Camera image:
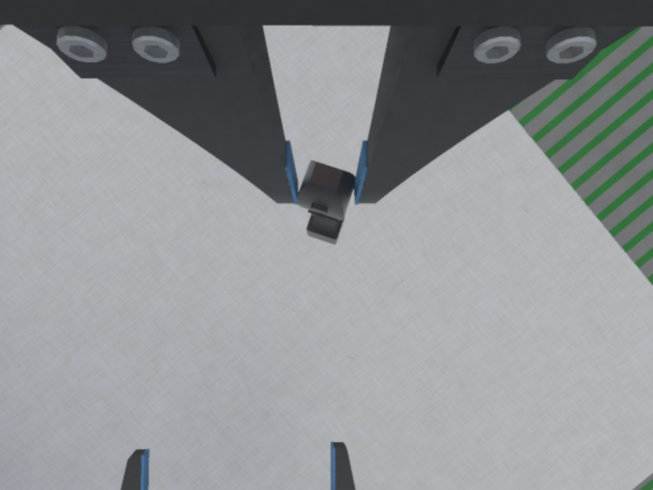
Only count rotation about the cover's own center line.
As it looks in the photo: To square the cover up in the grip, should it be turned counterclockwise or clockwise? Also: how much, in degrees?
counterclockwise, 19°
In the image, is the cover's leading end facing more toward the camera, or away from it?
away
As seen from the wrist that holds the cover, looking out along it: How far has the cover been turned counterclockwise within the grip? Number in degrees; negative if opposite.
-19
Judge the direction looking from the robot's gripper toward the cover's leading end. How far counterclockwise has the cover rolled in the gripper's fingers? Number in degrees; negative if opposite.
-19
